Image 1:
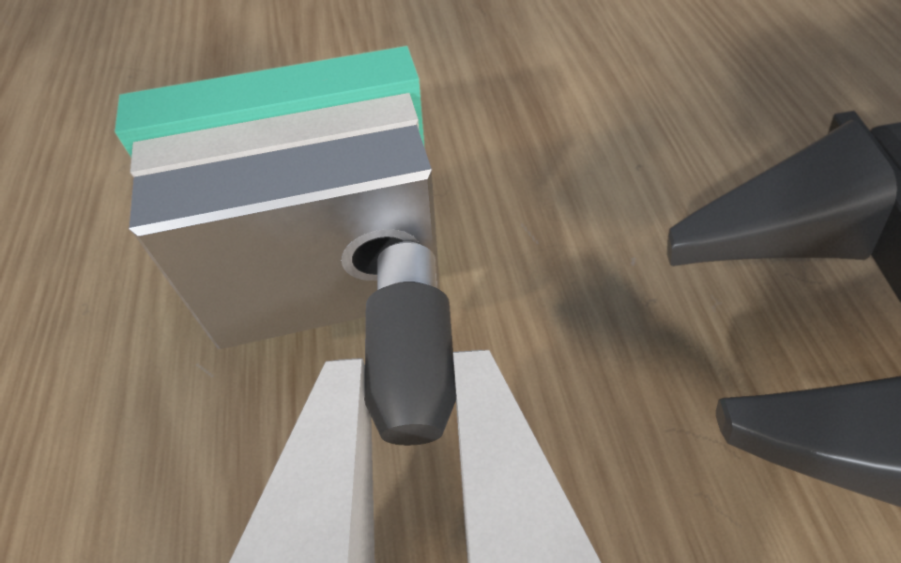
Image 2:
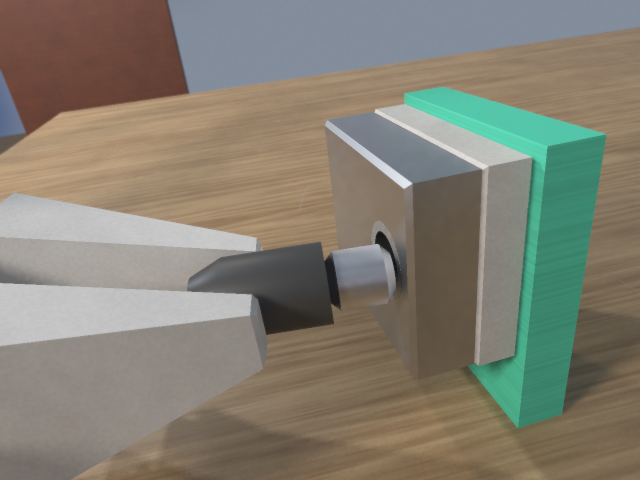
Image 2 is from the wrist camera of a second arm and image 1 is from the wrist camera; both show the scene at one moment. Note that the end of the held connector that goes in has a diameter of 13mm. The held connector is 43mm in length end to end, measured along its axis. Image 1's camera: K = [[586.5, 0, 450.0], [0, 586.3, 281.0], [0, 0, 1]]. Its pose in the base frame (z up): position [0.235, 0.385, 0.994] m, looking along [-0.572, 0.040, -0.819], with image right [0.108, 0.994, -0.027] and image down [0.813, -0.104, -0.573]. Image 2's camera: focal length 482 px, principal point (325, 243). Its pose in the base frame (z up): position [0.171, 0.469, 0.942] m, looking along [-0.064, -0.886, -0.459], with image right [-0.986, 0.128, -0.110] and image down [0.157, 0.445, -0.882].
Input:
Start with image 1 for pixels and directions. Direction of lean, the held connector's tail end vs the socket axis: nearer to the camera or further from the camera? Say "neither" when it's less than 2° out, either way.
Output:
neither

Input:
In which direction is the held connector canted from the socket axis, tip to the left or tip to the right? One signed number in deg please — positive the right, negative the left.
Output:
10

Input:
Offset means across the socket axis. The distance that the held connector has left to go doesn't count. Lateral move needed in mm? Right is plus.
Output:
-6 mm
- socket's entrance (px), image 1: (381, 256)
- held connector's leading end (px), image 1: (406, 253)
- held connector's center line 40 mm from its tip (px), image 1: (411, 421)
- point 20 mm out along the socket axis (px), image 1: (398, 329)
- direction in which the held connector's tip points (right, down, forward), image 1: [-0.07, -0.83, 0.56]
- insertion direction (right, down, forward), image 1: [-0.24, -0.79, 0.56]
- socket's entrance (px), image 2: (385, 260)
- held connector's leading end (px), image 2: (391, 272)
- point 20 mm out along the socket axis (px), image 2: (300, 280)
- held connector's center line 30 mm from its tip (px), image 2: (254, 294)
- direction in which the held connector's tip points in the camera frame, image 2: [0.99, -0.16, 0.02]
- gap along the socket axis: 1 mm
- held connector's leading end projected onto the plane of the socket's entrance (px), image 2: (395, 271)
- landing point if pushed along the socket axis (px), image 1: (405, 250)

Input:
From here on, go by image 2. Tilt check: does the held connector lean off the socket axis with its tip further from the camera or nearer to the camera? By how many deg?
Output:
nearer, 9°
